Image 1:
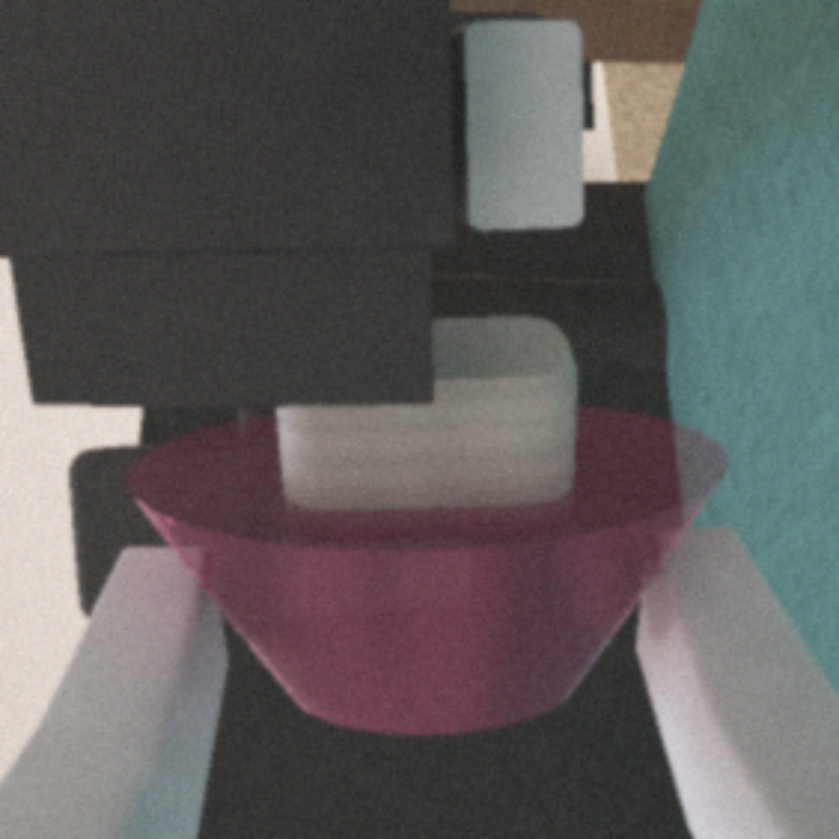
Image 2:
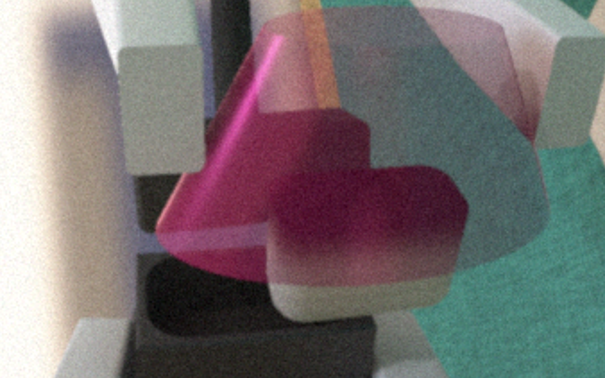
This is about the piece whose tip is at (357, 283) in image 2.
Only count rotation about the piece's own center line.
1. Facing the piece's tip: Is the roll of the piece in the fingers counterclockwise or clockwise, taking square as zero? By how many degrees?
0°
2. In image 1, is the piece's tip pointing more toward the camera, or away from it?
Toward
